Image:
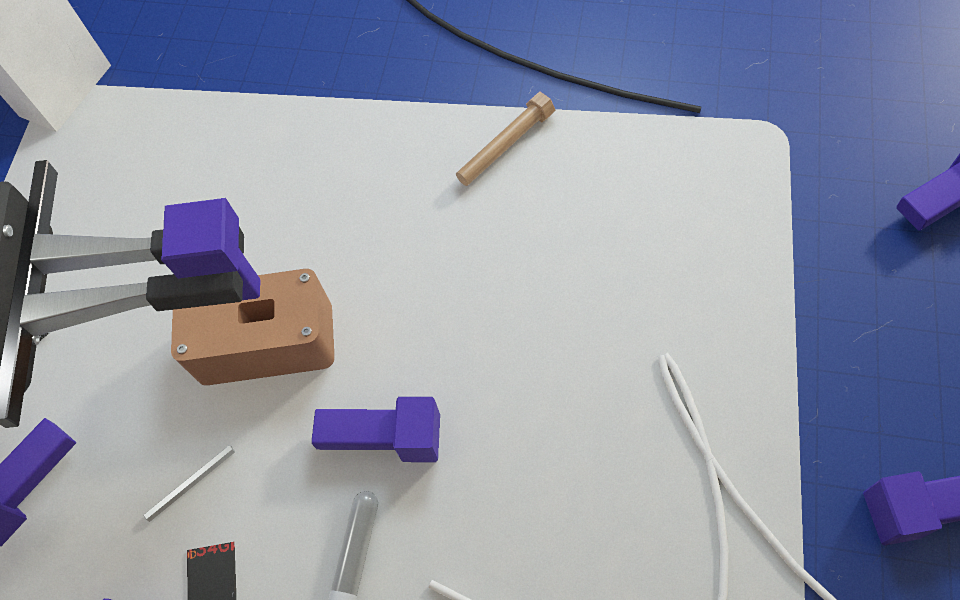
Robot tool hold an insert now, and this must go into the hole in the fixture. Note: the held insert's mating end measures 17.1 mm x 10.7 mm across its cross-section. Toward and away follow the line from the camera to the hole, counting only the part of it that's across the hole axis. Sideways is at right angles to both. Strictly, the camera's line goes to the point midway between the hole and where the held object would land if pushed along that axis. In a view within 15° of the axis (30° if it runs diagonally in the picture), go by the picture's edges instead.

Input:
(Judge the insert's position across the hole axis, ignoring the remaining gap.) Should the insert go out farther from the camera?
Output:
Yes

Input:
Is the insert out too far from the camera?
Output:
No

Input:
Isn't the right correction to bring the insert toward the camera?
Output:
No
